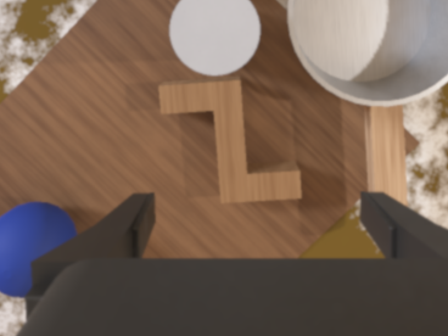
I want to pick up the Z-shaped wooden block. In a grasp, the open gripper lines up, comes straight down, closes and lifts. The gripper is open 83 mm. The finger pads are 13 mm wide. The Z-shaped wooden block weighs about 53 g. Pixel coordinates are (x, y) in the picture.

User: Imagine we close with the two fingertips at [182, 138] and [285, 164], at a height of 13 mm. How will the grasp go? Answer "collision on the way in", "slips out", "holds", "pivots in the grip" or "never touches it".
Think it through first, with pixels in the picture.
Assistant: Way in: a finger hits the Z-shaped wooden block at [289, 171].
Answer: collision on the way in
